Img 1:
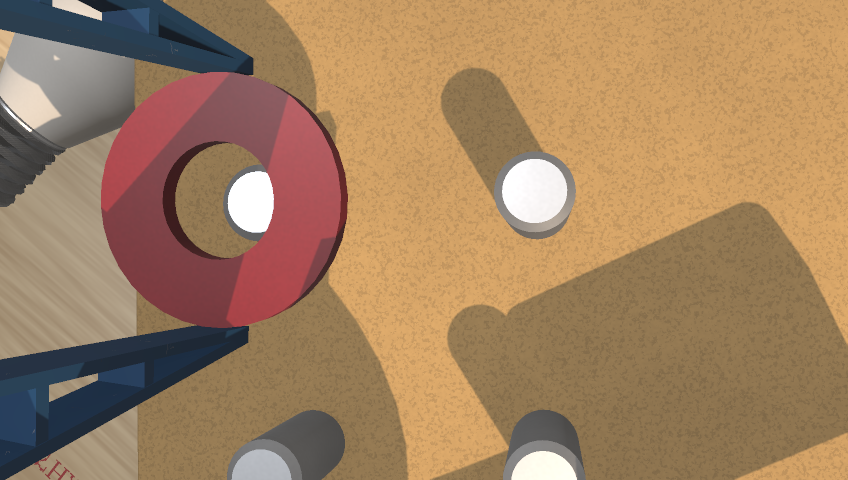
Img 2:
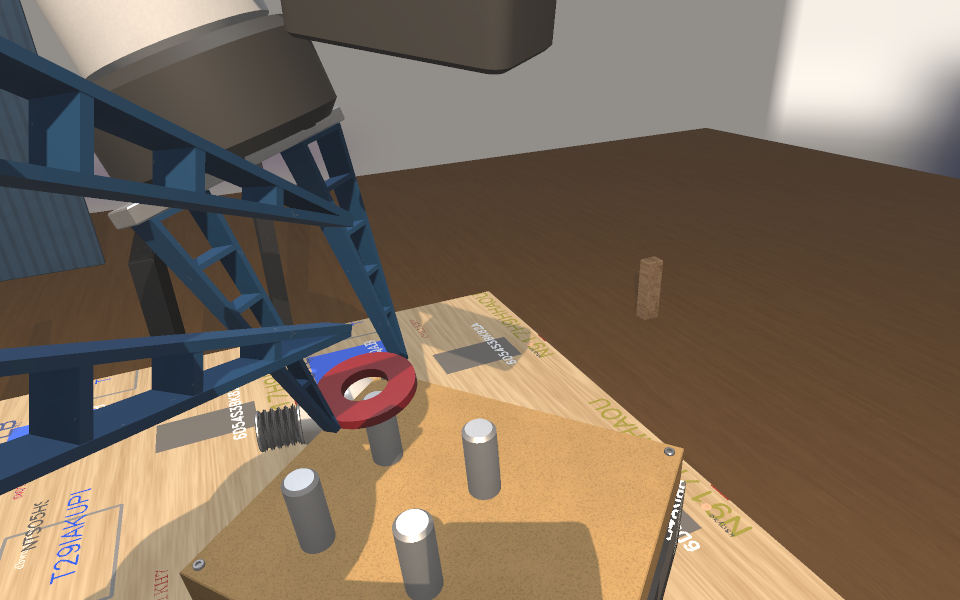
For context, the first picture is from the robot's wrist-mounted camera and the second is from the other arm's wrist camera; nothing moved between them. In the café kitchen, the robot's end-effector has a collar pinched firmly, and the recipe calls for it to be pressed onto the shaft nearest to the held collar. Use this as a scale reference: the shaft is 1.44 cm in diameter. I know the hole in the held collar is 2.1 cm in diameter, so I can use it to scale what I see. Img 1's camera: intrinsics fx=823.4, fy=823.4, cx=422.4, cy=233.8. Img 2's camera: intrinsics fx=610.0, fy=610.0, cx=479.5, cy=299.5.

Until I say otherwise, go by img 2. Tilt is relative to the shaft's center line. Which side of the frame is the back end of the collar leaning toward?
Left
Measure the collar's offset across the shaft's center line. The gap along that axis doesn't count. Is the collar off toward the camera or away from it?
away
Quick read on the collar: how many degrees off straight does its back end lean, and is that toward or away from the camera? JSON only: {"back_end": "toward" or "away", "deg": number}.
{"back_end": "toward", "deg": 2}
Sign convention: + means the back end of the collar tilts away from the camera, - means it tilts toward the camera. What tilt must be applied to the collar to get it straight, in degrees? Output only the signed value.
+2
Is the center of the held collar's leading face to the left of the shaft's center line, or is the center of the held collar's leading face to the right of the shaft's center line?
left
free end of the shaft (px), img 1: (257, 202)
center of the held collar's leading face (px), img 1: (228, 200)
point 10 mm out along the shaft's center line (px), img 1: (236, 197)
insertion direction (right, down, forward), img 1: [0.15, 0.04, 0.99]
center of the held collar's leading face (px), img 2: (367, 392)
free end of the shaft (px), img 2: (376, 398)
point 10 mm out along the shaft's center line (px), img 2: (372, 380)
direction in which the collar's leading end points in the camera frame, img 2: [0.14, 0.83, 0.54]
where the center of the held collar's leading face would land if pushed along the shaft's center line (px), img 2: (367, 396)
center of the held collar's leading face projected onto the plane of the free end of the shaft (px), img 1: (232, 201)
